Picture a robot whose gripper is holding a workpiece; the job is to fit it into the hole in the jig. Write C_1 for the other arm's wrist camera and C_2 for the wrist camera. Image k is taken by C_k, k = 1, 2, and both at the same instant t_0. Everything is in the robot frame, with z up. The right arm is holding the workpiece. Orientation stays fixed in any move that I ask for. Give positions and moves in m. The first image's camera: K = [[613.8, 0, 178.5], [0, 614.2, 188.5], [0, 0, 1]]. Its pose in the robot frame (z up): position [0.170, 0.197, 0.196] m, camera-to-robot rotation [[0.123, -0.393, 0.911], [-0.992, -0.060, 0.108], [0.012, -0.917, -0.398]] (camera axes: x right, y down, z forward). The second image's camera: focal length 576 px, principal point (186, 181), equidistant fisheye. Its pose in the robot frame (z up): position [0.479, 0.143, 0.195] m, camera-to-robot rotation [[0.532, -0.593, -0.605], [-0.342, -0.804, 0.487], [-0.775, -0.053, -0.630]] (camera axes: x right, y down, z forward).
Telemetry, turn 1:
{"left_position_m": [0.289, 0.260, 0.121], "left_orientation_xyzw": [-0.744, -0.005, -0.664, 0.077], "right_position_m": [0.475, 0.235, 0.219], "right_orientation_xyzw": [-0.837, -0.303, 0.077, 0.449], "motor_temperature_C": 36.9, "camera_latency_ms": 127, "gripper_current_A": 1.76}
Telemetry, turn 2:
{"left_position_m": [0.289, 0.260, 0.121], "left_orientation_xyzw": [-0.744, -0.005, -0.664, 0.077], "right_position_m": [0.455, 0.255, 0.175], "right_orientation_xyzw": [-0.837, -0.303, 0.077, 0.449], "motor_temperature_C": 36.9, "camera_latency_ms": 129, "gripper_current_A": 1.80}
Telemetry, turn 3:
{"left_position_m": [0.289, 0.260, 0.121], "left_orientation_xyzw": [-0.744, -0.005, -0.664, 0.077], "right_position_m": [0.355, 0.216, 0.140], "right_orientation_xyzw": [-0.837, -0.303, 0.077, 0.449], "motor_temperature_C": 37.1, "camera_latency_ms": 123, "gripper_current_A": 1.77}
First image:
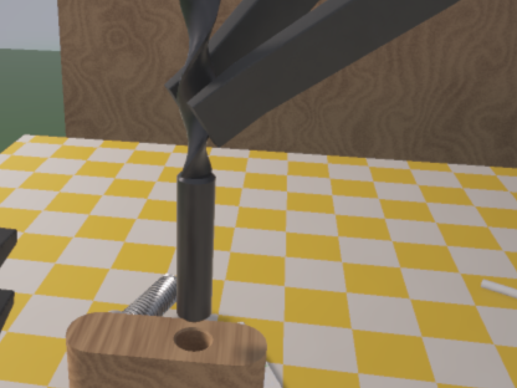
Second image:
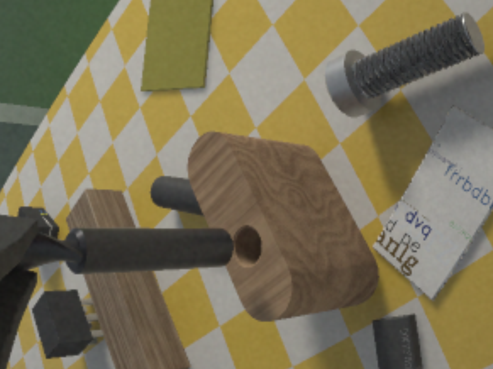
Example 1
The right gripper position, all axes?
[0.355, 0.216, 0.140]
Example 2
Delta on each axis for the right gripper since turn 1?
[-0.120, -0.019, -0.079]
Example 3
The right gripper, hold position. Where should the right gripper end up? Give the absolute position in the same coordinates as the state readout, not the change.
[0.355, 0.216, 0.140]
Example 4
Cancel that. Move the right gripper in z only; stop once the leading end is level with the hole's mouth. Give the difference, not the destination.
[0.000, 0.000, -0.011]
